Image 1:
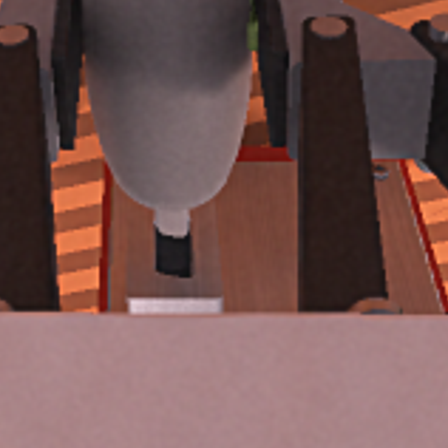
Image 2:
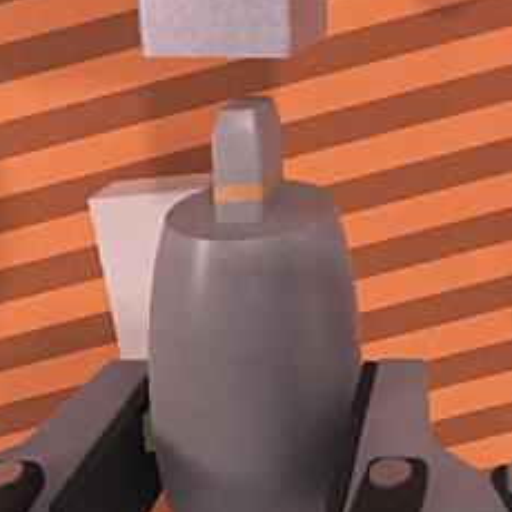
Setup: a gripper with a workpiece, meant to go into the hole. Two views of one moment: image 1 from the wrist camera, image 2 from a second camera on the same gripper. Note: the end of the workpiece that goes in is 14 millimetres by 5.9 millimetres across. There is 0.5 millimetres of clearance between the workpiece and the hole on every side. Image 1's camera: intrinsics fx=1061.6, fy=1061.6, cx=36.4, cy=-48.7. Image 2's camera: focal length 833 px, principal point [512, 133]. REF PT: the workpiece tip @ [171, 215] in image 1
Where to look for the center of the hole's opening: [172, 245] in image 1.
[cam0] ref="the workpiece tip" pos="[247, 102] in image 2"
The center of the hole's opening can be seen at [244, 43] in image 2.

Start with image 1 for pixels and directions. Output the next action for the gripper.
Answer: It's lined up and straight, so push it straight in.
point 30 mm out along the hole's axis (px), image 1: [168, 119]
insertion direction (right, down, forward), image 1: [0.09, 0.86, 0.51]
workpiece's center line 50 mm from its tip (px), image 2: [264, 447]
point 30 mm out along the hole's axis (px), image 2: [257, 265]
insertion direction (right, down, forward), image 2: [0.02, -0.97, -0.22]
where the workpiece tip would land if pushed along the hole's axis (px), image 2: [244, 43]
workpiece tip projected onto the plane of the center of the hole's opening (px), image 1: [172, 245]
